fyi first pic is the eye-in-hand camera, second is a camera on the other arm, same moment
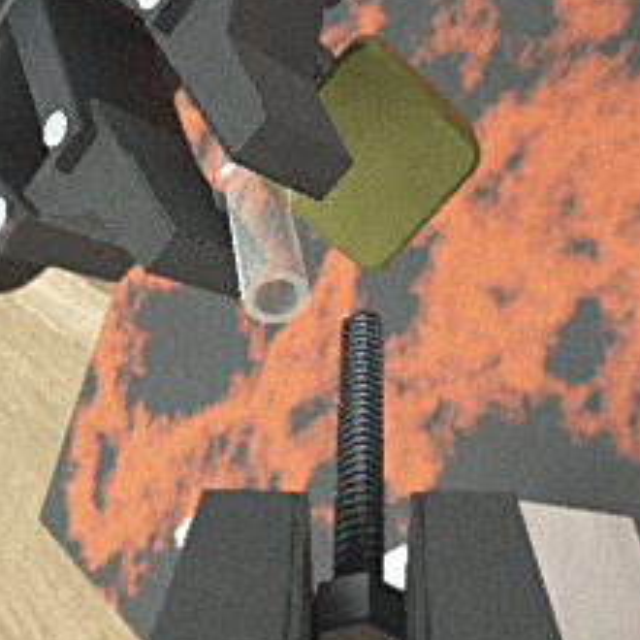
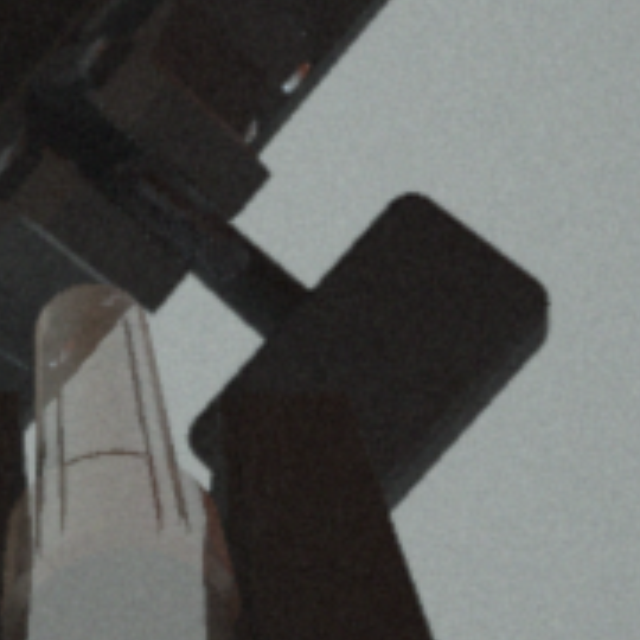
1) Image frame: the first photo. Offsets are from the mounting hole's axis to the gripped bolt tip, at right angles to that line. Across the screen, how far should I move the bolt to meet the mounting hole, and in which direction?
8 mm to the left
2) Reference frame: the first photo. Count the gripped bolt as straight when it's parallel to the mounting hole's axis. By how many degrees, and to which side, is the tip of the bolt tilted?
11° to the right
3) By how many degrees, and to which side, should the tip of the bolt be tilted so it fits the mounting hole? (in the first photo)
11° to the left
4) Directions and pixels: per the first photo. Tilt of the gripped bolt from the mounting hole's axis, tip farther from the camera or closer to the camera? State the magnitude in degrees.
Farther, 1°
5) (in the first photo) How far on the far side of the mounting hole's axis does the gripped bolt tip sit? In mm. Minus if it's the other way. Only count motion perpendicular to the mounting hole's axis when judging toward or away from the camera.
-10
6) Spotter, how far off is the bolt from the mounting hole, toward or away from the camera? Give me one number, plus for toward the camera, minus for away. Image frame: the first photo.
+10 mm
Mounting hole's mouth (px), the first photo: (276, 297)
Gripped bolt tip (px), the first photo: (361, 323)
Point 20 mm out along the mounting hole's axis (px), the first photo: (301, 422)
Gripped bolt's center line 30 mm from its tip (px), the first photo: (358, 603)
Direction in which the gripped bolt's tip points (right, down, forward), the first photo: [-0.03, -0.70, 0.71]
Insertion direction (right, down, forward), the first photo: [-0.22, -0.68, 0.70]
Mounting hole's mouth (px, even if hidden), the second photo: (92, 335)
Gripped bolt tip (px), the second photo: (226, 257)
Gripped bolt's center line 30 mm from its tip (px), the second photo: (146, 189)
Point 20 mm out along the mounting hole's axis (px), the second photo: (81, 227)
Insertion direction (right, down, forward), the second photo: [0.09, 0.39, -0.92]
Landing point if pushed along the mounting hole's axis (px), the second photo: (267, 363)
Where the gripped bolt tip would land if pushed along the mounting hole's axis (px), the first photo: (329, 212)
